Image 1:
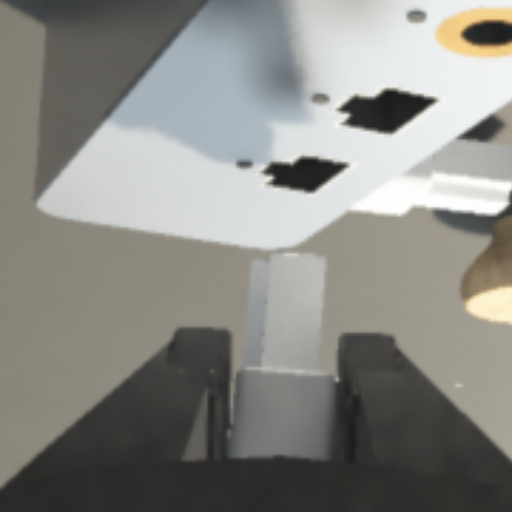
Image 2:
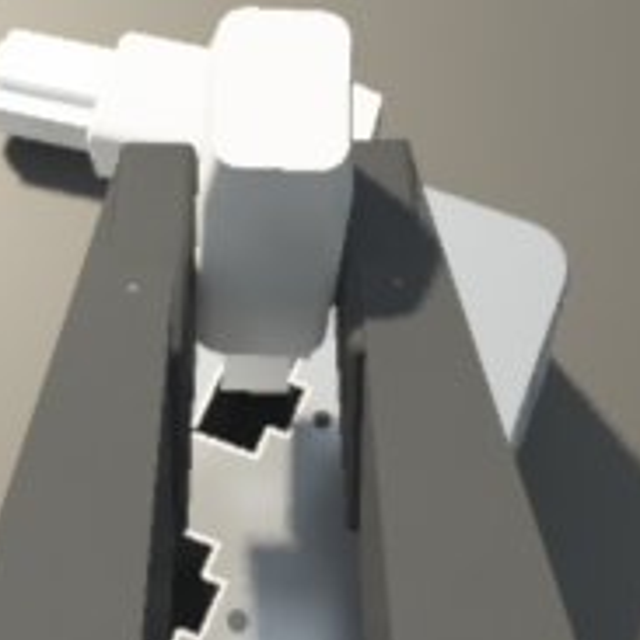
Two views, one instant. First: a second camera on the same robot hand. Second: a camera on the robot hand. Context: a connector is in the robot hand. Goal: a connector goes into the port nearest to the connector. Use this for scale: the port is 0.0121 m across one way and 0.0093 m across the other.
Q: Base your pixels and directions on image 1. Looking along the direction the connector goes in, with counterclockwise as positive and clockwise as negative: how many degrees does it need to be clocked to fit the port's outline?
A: -21°
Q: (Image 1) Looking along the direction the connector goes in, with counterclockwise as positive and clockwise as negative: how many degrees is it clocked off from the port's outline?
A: 21°
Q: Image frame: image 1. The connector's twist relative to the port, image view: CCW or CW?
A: CCW
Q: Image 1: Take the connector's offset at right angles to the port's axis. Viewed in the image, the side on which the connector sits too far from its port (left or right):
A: Left
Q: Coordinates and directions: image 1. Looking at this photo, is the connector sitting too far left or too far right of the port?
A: It's sitting too far left.
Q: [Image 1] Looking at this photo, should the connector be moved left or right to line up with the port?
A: It should be moved right.
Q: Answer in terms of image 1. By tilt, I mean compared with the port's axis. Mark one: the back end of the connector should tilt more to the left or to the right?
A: right
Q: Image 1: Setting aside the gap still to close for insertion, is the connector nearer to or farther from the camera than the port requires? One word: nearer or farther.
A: farther
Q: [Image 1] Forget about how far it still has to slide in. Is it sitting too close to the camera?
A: No
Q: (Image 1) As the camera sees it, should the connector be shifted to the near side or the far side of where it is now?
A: the near side
